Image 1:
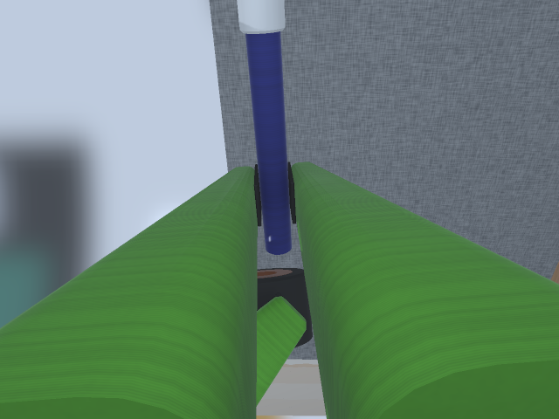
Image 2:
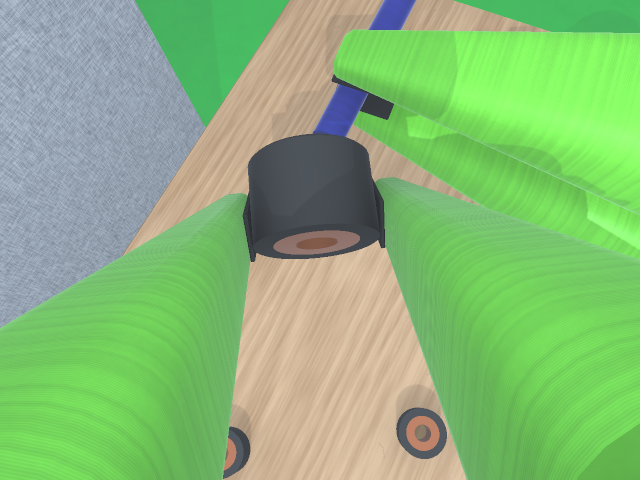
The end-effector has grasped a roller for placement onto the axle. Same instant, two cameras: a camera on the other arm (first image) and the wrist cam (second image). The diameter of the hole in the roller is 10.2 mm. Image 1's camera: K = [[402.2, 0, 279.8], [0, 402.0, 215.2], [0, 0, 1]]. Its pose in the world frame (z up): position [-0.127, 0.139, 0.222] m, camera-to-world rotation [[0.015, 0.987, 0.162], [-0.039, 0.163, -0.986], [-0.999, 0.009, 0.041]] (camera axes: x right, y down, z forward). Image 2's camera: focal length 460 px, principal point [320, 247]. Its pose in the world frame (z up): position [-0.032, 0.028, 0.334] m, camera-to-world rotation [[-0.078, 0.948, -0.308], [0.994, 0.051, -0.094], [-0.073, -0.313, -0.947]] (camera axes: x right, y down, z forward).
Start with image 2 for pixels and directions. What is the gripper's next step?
Tilt the roller's tail end 30.8° left and 7.7° away from the camera, pivoting on its leading end. Shift the roller 1.5 mm right and 5.9 mm away from the camera. Then slide it straight on.
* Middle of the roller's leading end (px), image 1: [261, 273]
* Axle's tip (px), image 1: [278, 246]
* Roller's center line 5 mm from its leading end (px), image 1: [263, 289]
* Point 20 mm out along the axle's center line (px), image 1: [282, 295]
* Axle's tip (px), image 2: [326, 140]
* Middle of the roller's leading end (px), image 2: [308, 162]
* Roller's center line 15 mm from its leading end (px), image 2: [314, 219]
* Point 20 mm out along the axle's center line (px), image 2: [292, 204]
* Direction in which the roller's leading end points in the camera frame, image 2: [-0.10, -0.96, 0.25]
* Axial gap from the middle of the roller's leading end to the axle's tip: 10.2 mm
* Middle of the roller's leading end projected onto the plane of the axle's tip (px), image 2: [326, 128]
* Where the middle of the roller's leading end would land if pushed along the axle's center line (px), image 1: [259, 248]
